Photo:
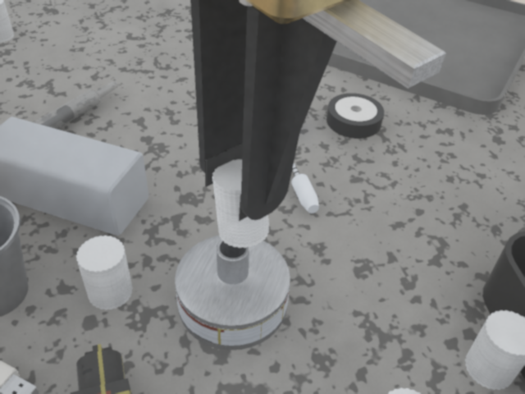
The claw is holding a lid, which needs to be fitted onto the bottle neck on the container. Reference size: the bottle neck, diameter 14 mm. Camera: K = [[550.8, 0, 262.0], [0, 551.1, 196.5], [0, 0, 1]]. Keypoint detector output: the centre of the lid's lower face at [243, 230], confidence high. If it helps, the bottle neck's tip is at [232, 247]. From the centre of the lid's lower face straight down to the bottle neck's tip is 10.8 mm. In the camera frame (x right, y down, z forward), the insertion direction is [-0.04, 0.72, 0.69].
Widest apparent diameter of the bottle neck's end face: 33 px
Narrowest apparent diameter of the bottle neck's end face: 25 px
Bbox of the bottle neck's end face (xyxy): [216, 235, 249, 260]
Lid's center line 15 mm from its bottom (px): [241, 201]
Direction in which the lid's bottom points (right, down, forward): [0.04, 0.79, 0.61]
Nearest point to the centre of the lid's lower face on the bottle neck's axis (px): [232, 230]
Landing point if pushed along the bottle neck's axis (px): [243, 247]
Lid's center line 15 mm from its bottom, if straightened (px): [244, 204]
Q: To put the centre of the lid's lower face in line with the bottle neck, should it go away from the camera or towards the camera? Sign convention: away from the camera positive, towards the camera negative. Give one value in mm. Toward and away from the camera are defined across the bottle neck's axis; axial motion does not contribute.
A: 0.0
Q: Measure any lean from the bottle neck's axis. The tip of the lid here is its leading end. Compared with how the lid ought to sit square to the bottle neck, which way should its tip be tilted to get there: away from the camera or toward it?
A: Away from the camera
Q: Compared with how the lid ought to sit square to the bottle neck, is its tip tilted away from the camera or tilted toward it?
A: Toward it
